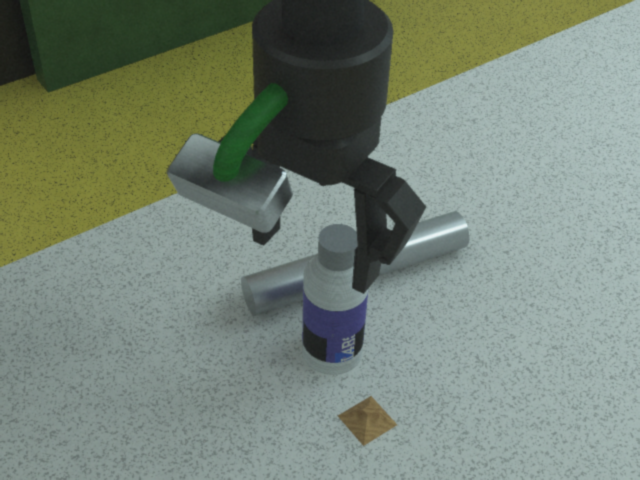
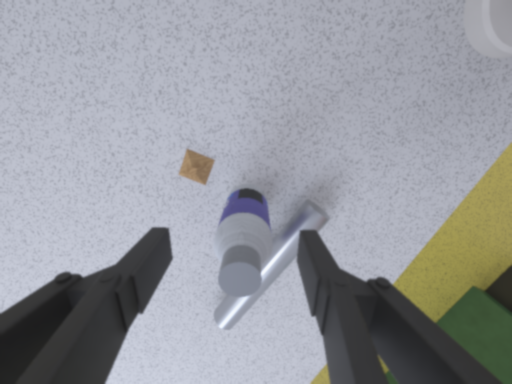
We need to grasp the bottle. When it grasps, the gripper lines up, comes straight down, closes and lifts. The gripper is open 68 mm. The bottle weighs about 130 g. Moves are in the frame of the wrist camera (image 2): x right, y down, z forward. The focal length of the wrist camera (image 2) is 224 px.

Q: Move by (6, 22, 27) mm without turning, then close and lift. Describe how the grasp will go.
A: It's held firmly, and lifts cleanly.

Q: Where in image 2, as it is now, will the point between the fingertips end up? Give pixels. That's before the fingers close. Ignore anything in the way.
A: (248, 268)

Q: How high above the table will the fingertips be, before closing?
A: 118 mm

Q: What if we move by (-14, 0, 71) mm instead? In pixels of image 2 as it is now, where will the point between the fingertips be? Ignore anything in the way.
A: (226, 225)

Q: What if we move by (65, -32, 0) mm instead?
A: (356, 184)

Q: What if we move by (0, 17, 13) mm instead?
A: (236, 267)

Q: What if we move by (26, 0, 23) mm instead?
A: (279, 236)
